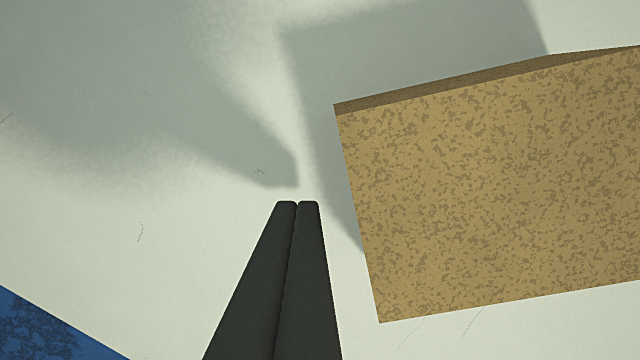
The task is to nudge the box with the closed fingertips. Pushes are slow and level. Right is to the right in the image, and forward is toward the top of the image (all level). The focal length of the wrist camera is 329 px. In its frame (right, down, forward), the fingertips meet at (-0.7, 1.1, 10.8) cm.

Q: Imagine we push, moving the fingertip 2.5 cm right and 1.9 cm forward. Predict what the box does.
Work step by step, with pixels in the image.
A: The push goes from (298, 212) to (376, 157).
In the image, it goes mostly right.
The center of mass is at (469, 180). Projected to the push's height, it's at (464, 177).
The push's line passes above the center of mass.
Pushing right, above the center of mass, turns it clockwise.
Answer: It slides, and turns clockwise by about 10° (seen from above).
